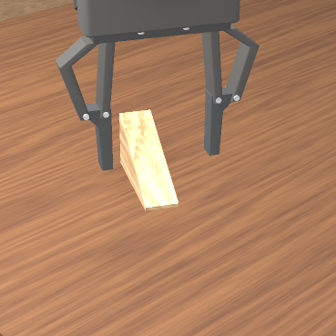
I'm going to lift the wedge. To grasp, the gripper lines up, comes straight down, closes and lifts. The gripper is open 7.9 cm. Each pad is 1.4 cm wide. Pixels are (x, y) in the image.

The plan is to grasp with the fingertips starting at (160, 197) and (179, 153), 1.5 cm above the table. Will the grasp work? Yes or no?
No
